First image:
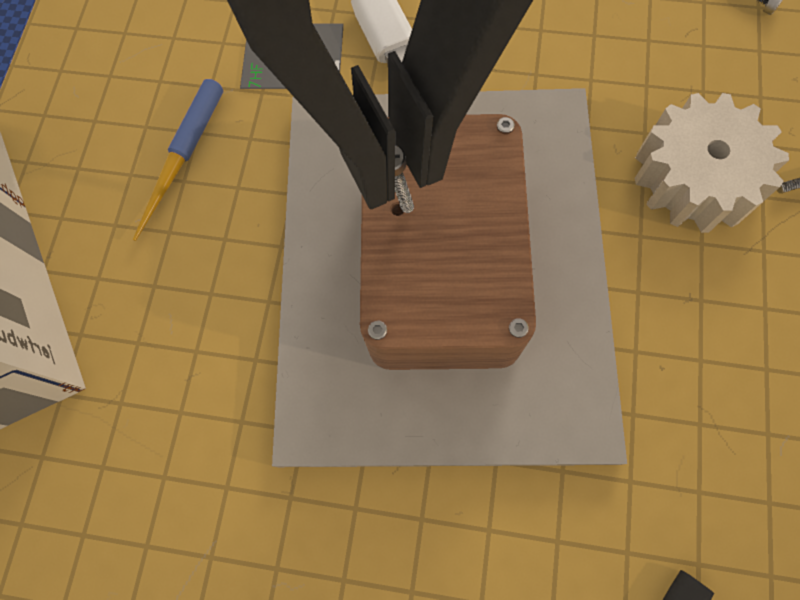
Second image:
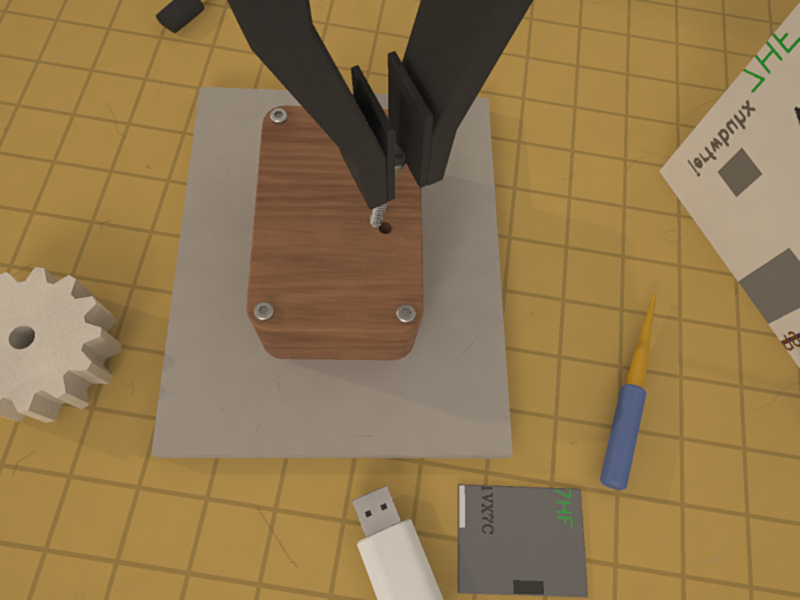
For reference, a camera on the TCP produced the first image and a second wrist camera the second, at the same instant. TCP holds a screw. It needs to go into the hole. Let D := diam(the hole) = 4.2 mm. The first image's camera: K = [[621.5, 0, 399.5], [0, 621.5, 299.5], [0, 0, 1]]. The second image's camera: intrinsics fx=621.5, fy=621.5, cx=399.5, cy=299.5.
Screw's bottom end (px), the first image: (407, 207)
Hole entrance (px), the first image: (397, 209)
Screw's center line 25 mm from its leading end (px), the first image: (395, 171)
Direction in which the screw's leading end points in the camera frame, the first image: [0.15, 0.25, 0.96]
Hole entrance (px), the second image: (385, 227)
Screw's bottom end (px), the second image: (375, 221)
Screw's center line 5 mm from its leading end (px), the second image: (377, 213)
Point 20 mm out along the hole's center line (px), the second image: (388, 194)
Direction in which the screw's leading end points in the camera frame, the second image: [-0.17, 0.40, 0.90]
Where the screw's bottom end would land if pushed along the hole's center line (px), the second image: (375, 225)
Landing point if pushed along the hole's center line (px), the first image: (408, 210)
